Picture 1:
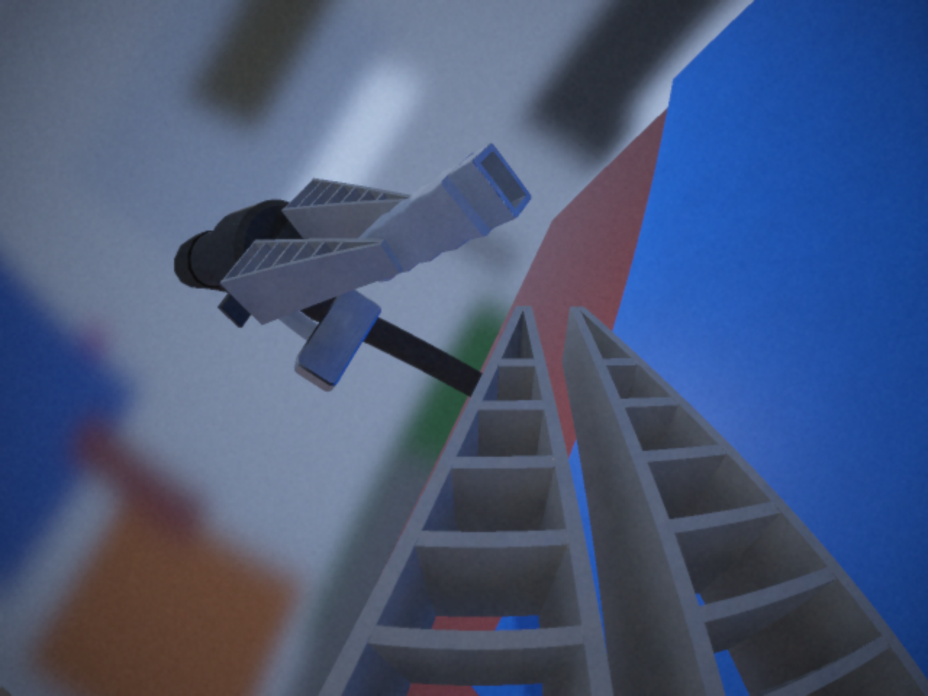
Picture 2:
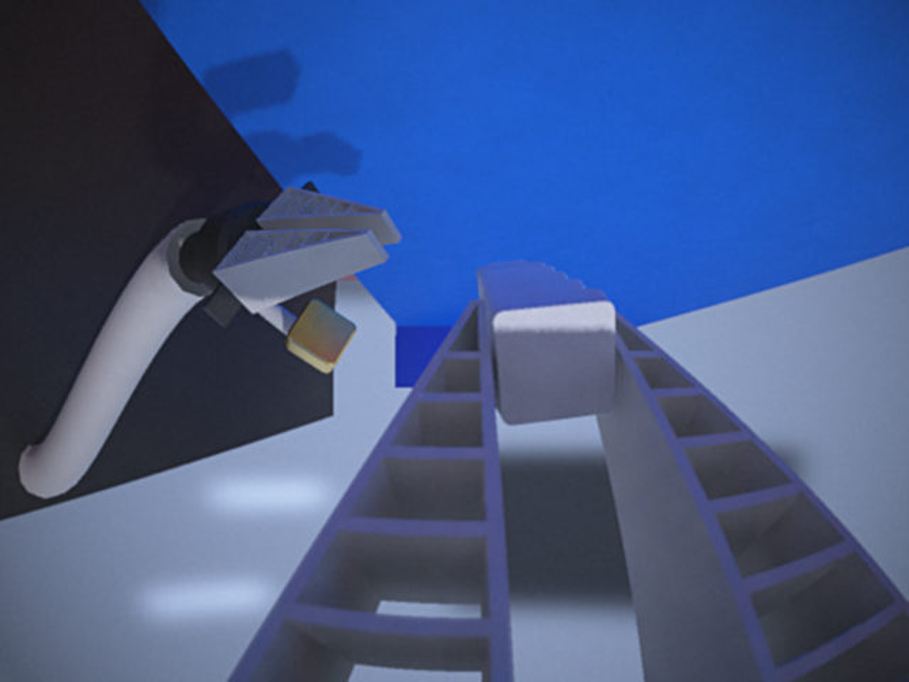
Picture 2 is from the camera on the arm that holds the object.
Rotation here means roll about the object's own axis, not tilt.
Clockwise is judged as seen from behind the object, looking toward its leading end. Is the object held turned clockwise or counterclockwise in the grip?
Counterclockwise

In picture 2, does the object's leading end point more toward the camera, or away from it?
Away
